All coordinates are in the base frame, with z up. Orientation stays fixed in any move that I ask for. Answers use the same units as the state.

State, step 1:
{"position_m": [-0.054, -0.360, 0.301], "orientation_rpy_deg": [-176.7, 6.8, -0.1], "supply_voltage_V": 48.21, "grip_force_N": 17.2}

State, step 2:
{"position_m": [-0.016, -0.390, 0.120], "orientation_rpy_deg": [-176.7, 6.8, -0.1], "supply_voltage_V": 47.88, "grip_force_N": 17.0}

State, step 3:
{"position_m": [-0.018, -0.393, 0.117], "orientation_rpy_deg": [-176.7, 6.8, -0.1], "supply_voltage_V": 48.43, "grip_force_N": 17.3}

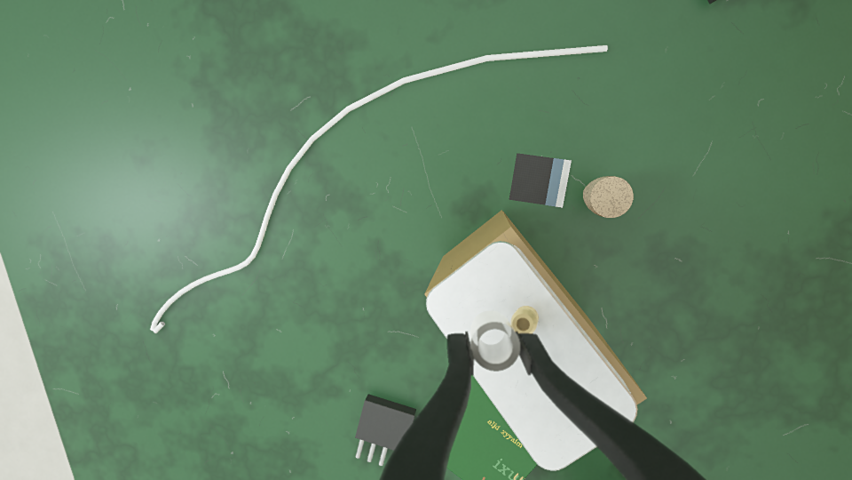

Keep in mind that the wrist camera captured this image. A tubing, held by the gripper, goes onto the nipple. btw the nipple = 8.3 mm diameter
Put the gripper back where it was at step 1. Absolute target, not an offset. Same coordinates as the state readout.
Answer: [-0.054, -0.360, 0.301]
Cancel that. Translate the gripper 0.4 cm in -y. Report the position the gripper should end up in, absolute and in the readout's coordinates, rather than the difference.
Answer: [-0.018, -0.397, 0.117]
